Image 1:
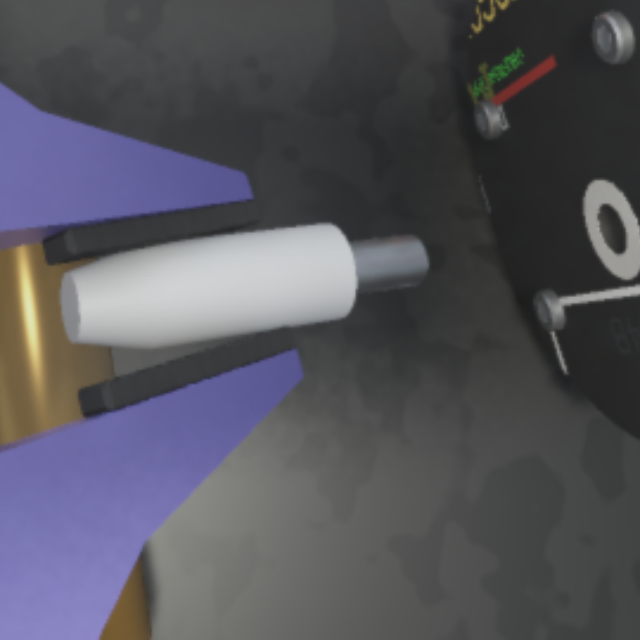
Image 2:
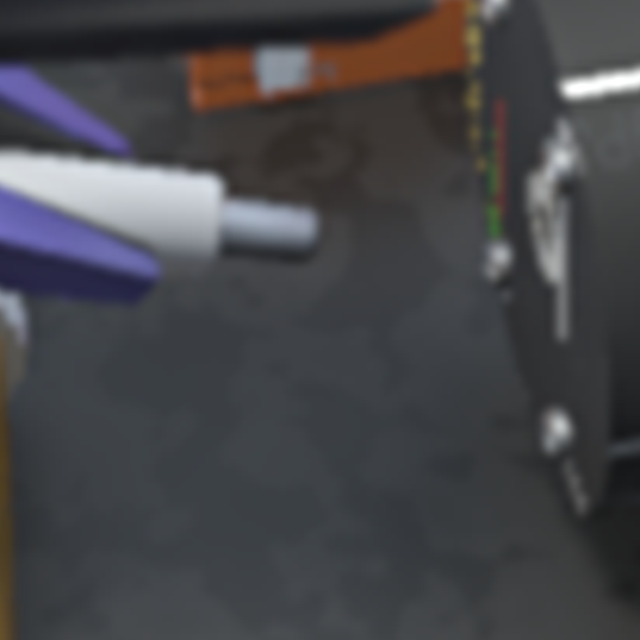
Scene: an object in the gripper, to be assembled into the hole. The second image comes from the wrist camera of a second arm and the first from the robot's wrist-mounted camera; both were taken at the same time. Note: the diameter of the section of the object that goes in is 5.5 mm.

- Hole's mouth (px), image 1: (612, 229)
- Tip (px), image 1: (418, 258)
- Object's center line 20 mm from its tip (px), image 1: (254, 281)
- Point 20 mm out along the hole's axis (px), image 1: (452, 272)
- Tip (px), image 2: (314, 238)
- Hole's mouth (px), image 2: (545, 227)
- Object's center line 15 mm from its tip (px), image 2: (170, 222)
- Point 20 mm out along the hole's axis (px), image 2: (357, 260)
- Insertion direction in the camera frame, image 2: [0.97, -0.15, 0.20]
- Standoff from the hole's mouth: 23.9 mm
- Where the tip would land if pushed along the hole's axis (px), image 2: (540, 199)
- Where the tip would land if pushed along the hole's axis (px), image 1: (613, 207)
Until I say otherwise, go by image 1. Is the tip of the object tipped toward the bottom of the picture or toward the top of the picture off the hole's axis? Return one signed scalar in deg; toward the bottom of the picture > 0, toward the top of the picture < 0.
5
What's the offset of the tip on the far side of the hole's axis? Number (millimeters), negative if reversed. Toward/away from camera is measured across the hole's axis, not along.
-1.8
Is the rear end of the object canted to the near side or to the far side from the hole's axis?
Near side
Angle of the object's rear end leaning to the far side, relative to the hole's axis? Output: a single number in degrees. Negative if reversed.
-17
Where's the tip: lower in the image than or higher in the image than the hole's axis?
Higher
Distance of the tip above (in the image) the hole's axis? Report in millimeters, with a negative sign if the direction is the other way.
2.3
